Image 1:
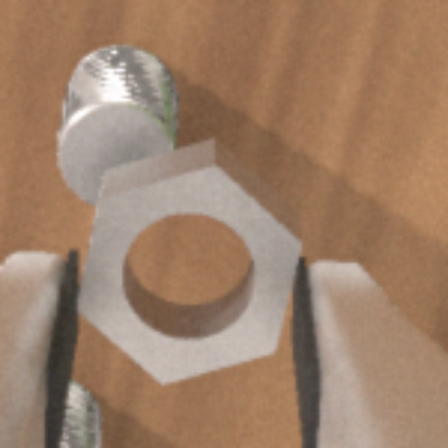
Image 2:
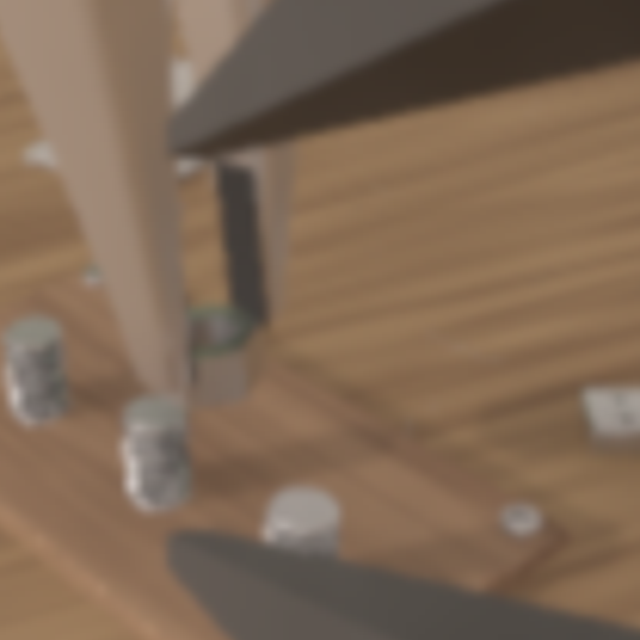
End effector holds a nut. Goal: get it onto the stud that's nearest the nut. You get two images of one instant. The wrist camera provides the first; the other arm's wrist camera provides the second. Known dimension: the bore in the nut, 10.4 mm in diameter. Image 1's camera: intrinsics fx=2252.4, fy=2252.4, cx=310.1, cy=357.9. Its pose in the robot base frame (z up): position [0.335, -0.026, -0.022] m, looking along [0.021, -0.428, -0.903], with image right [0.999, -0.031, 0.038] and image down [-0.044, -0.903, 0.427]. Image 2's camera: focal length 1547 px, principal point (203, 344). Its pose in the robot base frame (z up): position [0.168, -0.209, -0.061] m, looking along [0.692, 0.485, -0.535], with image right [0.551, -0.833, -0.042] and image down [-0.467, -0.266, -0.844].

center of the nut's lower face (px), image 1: (189, 244)
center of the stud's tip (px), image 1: (115, 157)
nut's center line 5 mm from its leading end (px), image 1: (189, 263)
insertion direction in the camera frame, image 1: [-0.04, -0.43, 0.90]
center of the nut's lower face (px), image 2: (207, 380)
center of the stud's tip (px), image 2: (155, 412)
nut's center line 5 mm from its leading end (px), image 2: (204, 352)
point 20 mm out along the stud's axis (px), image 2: (147, 300)
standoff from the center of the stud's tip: 4.6 mm
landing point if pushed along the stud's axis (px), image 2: (209, 404)
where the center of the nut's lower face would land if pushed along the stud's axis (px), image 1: (190, 223)
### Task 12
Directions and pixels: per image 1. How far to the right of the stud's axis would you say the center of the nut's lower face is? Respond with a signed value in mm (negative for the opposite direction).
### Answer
6.5
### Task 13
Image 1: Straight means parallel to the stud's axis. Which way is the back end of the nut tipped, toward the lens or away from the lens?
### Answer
Toward the lens
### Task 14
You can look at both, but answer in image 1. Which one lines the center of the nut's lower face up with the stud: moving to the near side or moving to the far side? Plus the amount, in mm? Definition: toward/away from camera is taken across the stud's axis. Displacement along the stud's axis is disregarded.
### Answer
5.3 mm to the near side
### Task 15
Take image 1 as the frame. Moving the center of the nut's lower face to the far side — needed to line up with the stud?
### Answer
no
